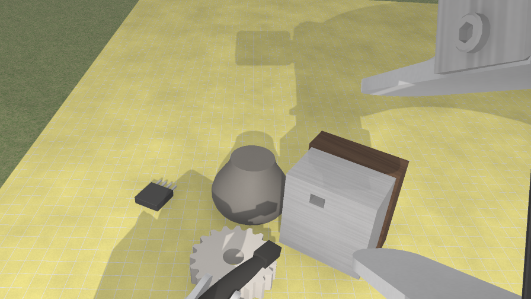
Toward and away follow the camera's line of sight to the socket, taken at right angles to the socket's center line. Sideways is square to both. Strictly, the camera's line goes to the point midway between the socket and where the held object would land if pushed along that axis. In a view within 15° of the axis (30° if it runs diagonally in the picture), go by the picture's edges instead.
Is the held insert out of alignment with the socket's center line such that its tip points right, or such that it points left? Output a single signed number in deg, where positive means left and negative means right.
-8
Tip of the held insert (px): [274, 247]
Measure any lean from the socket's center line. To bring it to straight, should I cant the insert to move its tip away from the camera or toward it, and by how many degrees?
Tip toward the camera, 7°
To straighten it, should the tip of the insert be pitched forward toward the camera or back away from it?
The tip should be pitched forward toward the camera.
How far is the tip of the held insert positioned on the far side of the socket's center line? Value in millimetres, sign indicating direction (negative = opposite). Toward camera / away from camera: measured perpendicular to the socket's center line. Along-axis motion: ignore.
2.1
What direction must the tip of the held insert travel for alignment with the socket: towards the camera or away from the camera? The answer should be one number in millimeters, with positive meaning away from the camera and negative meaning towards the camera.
-2.1
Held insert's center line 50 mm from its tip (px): [213, 297]
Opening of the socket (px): [317, 201]
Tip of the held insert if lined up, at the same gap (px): [279, 249]
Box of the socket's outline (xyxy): [309, 193, 325, 208]
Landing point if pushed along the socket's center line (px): [312, 200]
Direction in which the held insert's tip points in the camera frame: [0.57, -0.28, 0.77]
